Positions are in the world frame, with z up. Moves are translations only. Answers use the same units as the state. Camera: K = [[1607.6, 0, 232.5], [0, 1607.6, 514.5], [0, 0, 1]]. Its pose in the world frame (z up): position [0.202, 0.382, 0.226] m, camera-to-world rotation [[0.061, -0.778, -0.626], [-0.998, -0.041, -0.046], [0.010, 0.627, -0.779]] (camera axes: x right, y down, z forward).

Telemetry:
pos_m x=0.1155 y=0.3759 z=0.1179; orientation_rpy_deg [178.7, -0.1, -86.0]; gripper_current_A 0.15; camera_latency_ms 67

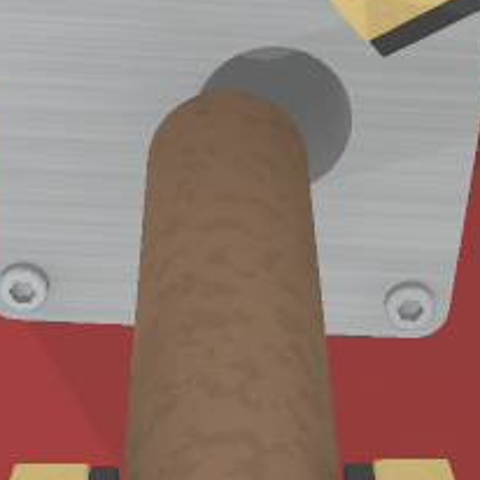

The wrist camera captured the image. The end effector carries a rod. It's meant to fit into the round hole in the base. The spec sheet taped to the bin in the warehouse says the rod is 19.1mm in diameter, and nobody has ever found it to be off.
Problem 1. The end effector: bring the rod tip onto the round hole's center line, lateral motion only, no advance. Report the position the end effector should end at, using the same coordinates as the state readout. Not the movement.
x=0.1175 y=0.3704 z=0.1179
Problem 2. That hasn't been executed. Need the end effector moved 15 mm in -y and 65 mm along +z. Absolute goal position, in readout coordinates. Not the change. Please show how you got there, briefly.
Now at x=0.1155 y=0.3759 z=0.1179
Move by x=0.0000 y=-0.0150 z=0.0650
x: 0.1155 + 0.0000 = 0.1155
y: 0.3759 - 0.0150 = 0.3609
z: 0.1179 + 0.0650 = 0.1829
So: x=0.1155 y=0.3609 z=0.1829
